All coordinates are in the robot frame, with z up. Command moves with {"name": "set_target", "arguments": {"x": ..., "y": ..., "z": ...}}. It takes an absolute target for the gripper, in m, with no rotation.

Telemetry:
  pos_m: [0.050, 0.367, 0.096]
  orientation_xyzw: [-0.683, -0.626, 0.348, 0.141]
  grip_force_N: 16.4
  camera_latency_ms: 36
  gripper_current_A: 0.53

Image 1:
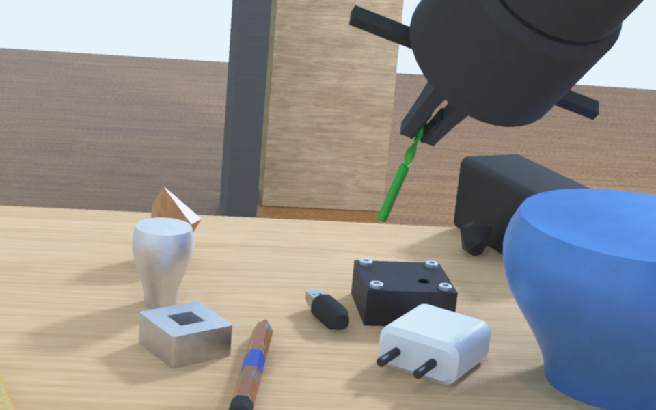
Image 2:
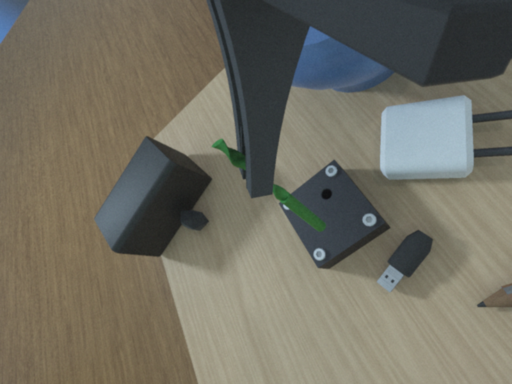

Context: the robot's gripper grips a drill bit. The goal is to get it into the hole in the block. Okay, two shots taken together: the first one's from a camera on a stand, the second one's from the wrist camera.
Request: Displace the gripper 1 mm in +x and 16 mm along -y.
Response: {"name": "set_target", "arguments": {"x": 0.051, "y": 0.351, "z": 0.096}}
